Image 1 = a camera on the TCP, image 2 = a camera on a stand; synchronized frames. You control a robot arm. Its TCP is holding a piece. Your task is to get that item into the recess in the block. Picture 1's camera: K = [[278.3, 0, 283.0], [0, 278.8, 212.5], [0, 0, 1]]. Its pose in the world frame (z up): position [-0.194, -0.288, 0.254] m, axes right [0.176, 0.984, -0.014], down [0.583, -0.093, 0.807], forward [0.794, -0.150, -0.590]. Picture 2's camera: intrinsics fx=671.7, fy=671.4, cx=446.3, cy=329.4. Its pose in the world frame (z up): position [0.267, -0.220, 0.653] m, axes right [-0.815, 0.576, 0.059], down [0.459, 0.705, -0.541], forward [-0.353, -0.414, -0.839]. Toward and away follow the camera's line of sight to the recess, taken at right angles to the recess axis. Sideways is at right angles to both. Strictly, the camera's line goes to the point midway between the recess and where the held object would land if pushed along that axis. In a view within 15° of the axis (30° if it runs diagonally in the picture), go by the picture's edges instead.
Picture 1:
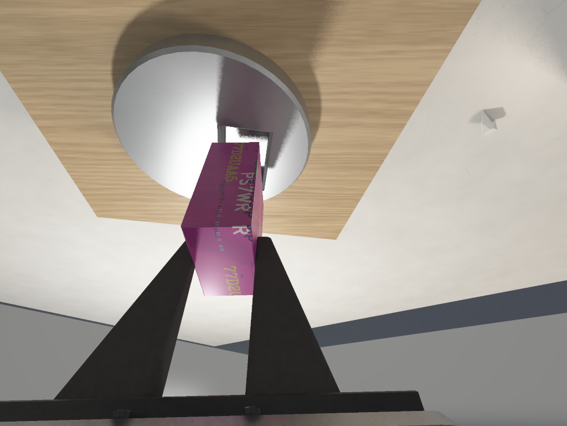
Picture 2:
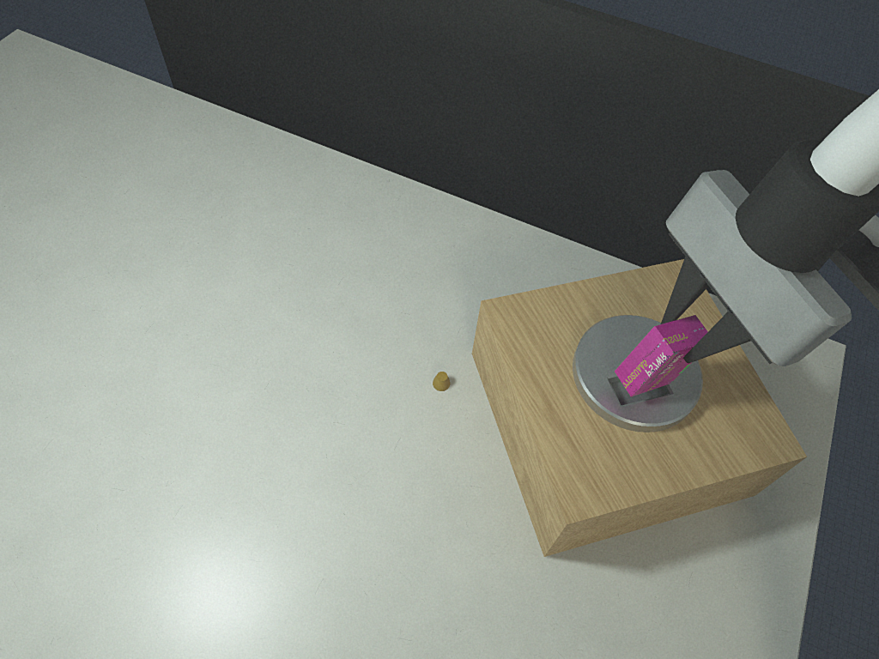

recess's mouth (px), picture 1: (243,161)
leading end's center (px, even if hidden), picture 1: (240,176)
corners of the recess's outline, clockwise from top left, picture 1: (220,127), (269,134), (261,188), (222,184)
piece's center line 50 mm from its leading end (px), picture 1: (230,232)
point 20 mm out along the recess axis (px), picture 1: (240,184)
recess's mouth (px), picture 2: (639,384)
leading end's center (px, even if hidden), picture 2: (642,377)
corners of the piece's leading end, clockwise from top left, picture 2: (614,371), (653,359), (669,383), (630,396)
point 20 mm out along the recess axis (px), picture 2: (646,374)
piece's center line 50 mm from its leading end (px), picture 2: (671,347)
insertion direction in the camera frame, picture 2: [-0.06, 0.54, 0.84]
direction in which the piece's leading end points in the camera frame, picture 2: [-0.27, 0.57, 0.77]
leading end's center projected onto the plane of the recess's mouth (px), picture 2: (638,384)
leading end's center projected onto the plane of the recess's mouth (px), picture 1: (242,163)
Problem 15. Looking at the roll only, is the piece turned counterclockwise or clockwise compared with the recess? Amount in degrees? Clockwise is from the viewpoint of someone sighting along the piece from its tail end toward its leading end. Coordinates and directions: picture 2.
counterclockwise, 9°
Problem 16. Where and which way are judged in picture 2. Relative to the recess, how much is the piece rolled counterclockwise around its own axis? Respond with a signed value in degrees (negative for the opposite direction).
9
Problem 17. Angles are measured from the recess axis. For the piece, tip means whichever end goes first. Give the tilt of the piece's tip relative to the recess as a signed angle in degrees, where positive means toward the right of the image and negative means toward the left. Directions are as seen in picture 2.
-8°
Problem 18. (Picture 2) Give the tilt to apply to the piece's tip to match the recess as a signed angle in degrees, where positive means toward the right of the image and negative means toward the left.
+8°
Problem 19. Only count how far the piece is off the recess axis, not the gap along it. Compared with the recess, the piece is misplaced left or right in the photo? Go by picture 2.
Left
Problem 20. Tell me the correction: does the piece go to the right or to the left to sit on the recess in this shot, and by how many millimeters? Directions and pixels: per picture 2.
To the right, 1.5 millimeters
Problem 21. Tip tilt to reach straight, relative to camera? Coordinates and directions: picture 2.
10° away from the camera.
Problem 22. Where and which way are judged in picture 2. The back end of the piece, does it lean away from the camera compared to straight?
Yes
